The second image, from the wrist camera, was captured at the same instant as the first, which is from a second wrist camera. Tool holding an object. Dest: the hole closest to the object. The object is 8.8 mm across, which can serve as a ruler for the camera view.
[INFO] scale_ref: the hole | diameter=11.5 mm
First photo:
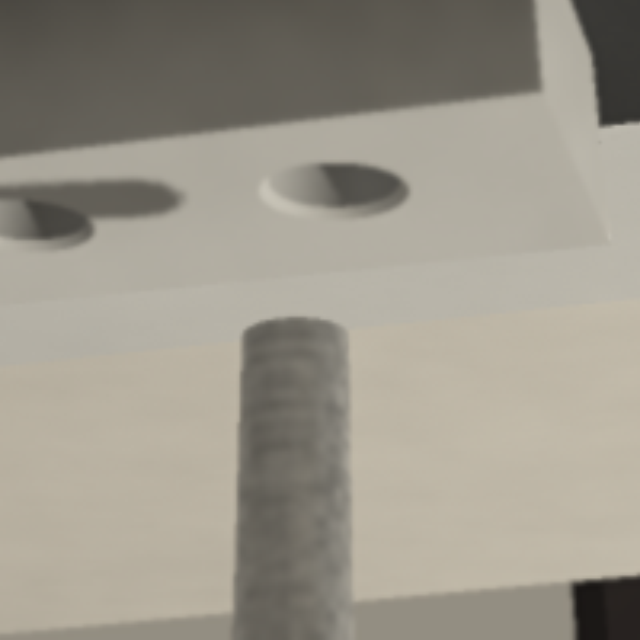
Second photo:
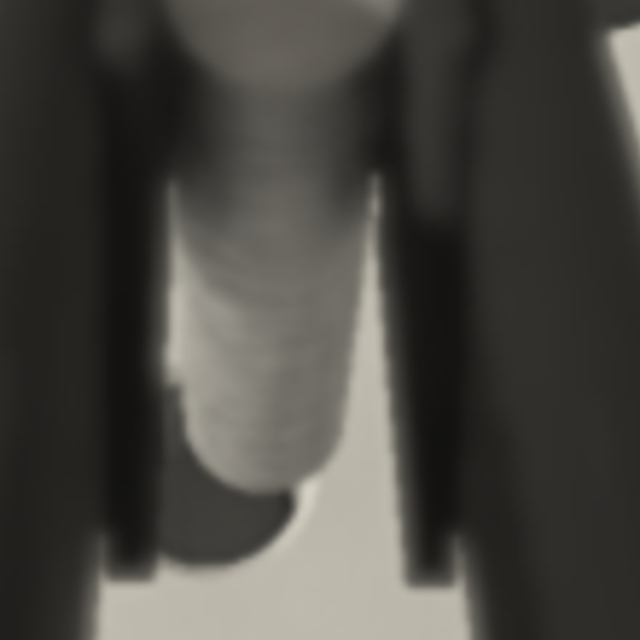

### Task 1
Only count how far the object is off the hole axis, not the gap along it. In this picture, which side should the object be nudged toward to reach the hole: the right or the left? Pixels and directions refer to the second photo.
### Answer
It should be nudged toward the left.
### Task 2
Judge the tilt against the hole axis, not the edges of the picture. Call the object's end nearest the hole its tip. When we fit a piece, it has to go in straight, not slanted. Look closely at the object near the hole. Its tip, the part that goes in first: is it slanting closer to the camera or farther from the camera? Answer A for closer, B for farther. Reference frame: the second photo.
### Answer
B
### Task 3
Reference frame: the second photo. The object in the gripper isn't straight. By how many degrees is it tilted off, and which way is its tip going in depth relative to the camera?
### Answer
3°, tip away from the camera
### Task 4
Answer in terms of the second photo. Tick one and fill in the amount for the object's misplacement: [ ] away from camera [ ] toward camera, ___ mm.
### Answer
Toward camera, 0.7 mm
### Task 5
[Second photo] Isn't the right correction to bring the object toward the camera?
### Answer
No
